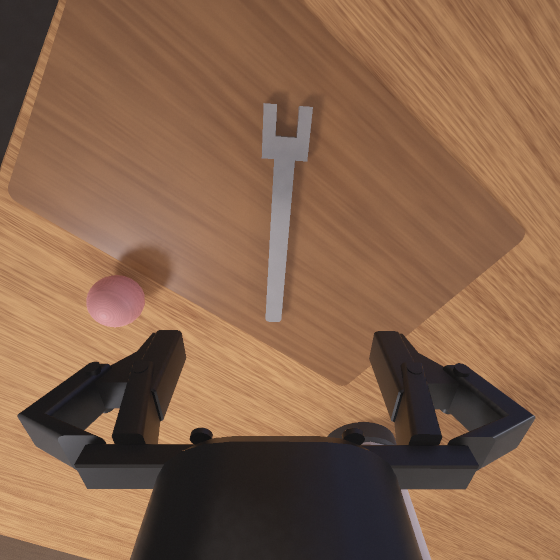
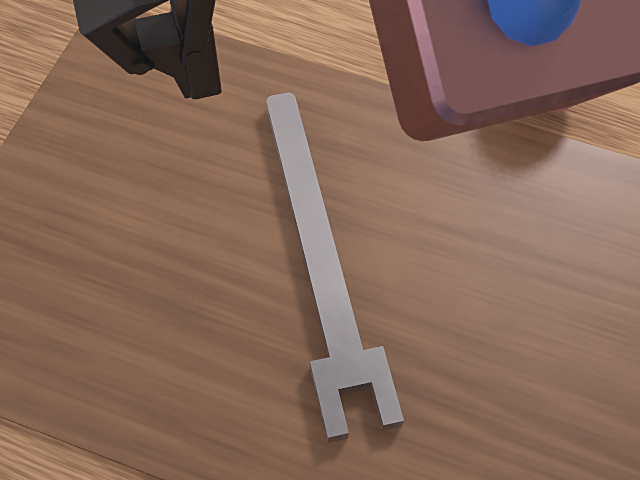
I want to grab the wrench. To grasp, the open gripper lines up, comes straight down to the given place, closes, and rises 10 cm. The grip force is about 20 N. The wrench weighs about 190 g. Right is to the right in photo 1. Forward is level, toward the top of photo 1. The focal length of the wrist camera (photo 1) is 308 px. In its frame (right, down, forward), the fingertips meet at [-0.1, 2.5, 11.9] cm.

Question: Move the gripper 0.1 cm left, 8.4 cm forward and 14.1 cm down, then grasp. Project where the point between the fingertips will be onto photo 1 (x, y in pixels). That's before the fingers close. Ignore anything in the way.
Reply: [276, 100]

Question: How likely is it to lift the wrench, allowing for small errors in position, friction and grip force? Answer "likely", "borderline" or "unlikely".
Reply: likely
